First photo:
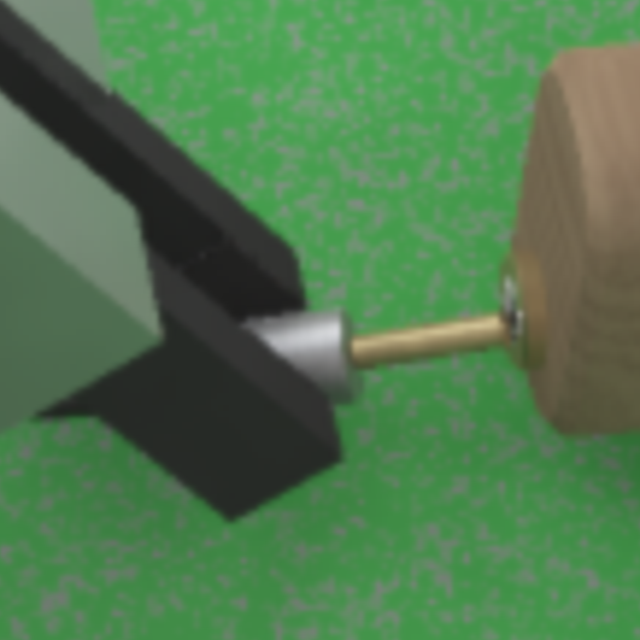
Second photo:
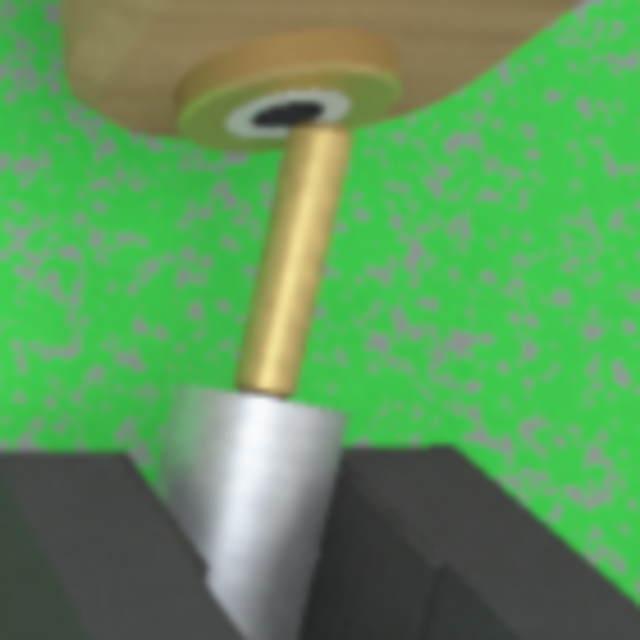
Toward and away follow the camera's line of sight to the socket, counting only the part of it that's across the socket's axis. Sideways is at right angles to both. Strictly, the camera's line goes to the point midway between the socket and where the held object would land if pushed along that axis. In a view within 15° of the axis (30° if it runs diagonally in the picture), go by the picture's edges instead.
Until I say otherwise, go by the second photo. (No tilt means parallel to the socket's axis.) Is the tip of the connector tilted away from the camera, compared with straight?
No
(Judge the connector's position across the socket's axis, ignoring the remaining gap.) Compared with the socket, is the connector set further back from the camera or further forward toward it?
Further back
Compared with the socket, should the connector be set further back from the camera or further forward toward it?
Further forward
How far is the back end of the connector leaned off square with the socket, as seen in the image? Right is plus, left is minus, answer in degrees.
-17°
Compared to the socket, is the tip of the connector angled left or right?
Right.
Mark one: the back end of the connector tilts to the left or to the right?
left
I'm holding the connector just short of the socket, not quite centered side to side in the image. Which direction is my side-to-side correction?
Leftward.
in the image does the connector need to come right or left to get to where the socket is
left
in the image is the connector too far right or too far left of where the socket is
too far right
